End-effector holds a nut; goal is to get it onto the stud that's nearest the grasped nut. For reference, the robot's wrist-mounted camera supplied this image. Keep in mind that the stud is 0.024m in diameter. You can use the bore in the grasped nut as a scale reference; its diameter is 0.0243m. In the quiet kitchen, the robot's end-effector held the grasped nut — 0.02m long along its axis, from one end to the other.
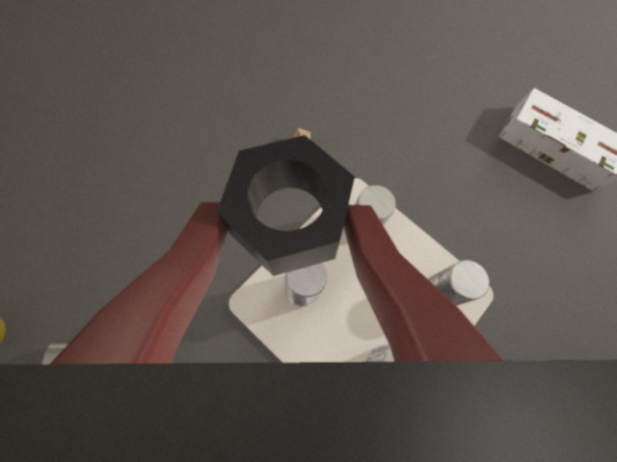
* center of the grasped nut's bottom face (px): [290, 218]
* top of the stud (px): [306, 276]
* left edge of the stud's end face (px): [287, 275]
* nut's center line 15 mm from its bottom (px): [288, 201]
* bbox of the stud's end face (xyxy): [287, 257, 326, 295]
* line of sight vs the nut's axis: 22 degrees
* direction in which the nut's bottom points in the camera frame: [0.00, 0.34, 0.94]
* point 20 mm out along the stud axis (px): [309, 267]
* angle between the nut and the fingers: 49 degrees
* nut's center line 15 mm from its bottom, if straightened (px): [291, 201]
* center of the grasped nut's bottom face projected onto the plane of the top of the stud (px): [285, 267]
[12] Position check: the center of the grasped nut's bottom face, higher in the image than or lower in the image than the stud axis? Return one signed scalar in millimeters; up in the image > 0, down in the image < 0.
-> 4.7
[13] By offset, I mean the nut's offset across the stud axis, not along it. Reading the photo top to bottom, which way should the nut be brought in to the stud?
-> Toward the bottom
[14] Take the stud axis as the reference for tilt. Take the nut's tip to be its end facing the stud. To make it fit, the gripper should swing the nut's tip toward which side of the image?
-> Left
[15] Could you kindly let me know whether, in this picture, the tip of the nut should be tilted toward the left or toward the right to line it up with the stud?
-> The tip should be tilted toward the left.
